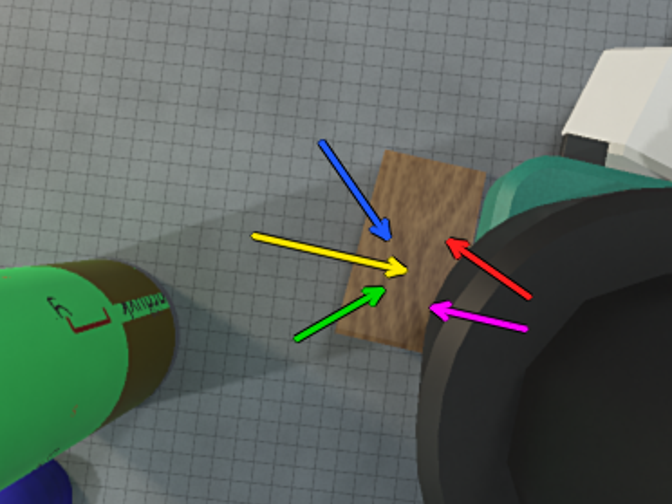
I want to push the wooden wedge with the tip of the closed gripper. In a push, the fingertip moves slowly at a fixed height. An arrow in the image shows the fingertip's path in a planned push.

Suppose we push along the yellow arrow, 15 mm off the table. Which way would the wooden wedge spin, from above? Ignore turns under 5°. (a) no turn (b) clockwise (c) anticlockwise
a
